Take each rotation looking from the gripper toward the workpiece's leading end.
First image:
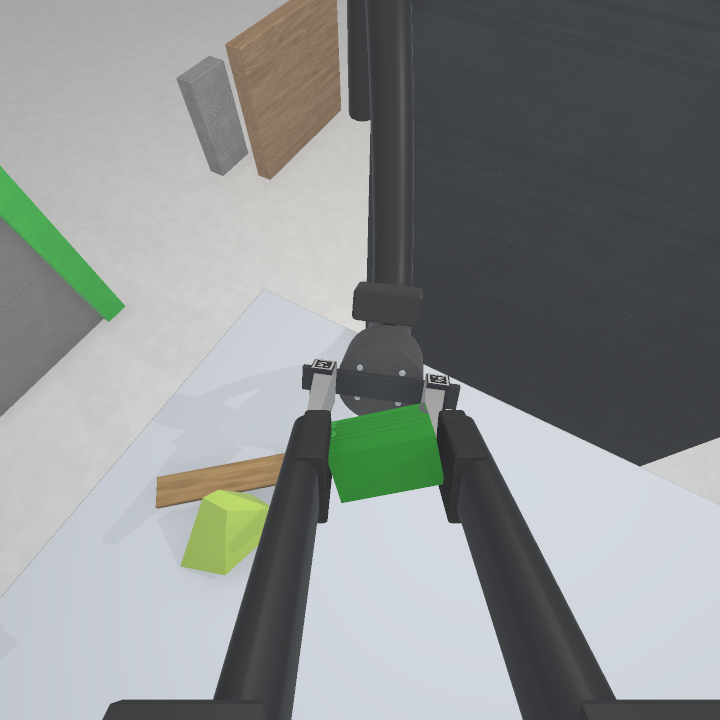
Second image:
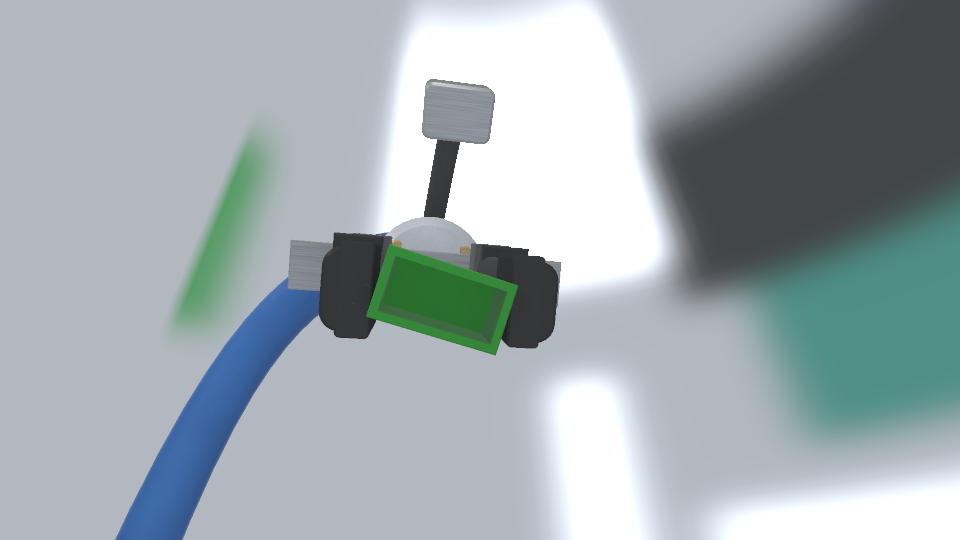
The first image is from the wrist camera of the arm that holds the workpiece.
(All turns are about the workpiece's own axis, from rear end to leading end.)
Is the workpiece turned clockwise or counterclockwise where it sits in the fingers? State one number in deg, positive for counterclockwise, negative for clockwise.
13.4
